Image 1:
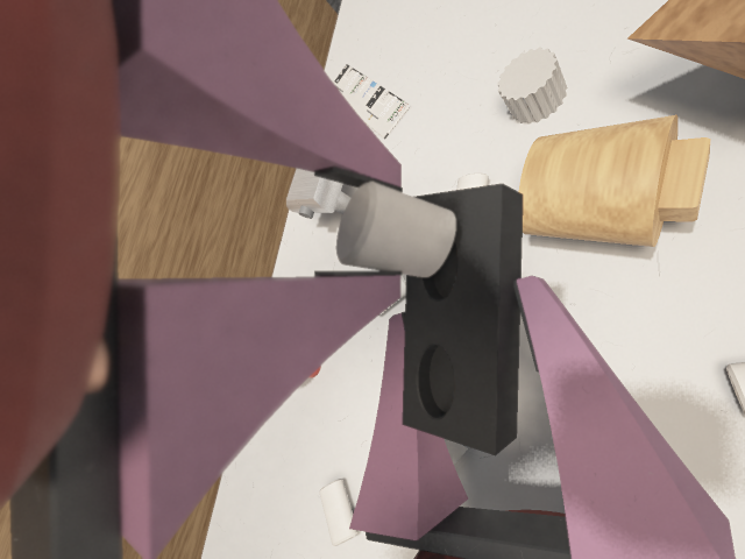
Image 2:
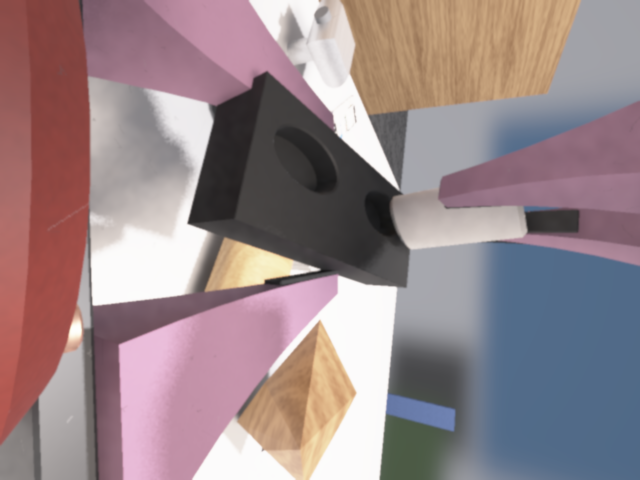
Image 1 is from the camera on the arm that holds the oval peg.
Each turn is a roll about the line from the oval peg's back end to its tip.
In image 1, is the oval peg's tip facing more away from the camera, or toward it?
Away
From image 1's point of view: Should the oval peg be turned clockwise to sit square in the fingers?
No
